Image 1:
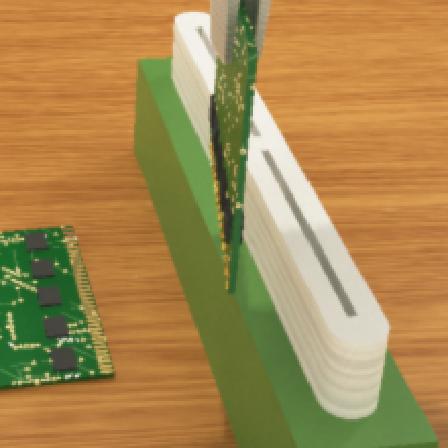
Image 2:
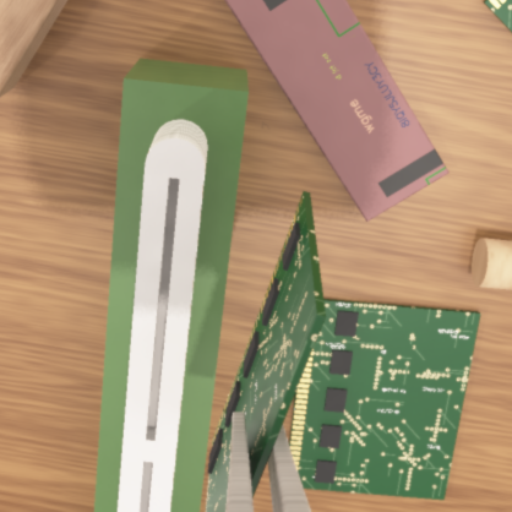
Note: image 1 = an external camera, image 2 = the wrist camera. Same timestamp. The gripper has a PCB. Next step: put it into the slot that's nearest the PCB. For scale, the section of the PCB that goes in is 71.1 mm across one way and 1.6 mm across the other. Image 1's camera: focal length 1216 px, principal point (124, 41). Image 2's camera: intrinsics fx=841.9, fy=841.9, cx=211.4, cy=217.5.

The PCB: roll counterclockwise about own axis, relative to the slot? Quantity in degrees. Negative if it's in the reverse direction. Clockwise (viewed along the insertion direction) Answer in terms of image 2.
-11
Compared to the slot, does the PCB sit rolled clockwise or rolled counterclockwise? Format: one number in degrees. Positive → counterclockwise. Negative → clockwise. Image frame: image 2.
-11
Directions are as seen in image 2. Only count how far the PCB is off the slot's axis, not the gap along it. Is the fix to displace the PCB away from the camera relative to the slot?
Yes
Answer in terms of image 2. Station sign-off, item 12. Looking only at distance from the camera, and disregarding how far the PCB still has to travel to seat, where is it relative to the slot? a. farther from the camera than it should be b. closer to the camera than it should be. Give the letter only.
b
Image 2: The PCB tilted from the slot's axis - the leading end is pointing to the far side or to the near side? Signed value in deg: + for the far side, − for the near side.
-5
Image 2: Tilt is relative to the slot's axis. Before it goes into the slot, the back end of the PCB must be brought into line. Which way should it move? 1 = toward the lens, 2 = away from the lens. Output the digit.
1
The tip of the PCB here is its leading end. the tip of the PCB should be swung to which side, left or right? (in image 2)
left
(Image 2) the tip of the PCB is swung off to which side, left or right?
right
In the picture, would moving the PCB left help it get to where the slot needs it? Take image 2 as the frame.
Yes
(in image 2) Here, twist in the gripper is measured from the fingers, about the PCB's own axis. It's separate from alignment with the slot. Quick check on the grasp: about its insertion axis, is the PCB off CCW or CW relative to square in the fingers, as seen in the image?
CW
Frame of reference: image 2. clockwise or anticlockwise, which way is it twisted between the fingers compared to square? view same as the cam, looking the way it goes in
clockwise
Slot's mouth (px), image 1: (303, 224)
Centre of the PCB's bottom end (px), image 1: (220, 212)
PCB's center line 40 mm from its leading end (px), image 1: (233, 58)
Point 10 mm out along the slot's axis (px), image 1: (308, 190)
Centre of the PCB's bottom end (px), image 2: (257, 324)
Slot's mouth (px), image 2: (161, 316)
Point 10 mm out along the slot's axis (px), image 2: (158, 334)
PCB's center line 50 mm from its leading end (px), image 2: (255, 461)
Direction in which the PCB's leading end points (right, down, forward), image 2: [0.06, -0.39, 0.92]
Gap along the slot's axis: 9 mm
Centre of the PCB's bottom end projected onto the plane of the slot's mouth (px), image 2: (257, 308)
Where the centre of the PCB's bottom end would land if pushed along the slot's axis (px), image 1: (218, 242)
